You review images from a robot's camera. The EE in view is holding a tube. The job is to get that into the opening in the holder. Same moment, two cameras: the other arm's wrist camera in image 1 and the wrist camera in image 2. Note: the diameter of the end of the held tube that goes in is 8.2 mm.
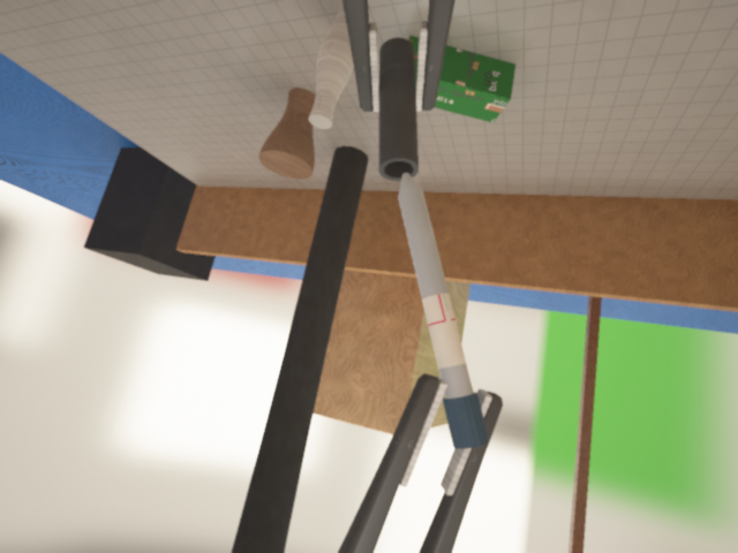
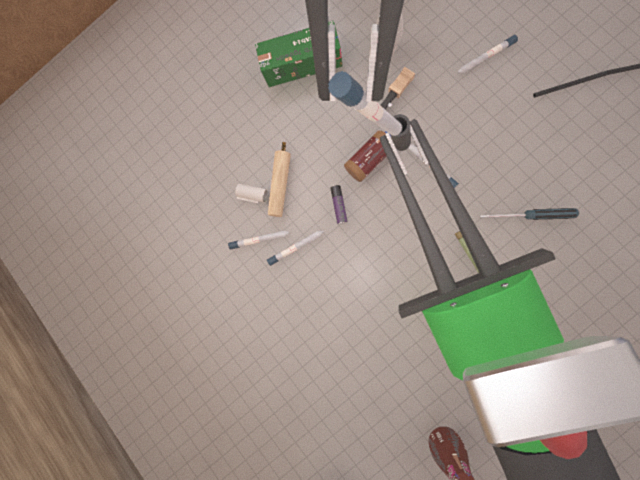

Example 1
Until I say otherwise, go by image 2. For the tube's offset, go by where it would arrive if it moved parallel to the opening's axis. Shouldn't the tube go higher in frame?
Yes
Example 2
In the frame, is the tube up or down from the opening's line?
It's down from the line in the frame.
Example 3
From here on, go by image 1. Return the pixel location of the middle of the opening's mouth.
[398, 170]
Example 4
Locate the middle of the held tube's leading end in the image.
[405, 174]
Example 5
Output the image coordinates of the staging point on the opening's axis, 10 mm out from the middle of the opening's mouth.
[399, 196]
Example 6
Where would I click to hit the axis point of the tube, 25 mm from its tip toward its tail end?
[423, 246]
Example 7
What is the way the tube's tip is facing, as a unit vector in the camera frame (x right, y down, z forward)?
[-0.20, -0.95, 0.23]
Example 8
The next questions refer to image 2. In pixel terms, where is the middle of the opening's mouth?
[399, 125]
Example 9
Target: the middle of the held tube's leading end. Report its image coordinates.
[398, 131]
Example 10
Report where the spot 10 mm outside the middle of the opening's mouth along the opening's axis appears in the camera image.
[398, 121]
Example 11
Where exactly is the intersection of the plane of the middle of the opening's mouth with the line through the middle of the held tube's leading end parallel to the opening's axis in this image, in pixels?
[398, 132]
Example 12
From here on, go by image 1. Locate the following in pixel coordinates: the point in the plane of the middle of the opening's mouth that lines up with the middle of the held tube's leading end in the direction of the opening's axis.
[405, 162]
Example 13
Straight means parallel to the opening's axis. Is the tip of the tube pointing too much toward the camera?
Yes
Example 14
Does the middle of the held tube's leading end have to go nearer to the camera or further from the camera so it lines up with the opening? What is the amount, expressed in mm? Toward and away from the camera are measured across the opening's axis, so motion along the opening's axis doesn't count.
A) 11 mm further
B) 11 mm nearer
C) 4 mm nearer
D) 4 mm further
D
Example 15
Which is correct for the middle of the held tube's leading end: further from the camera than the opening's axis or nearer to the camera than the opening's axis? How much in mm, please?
4 mm nearer
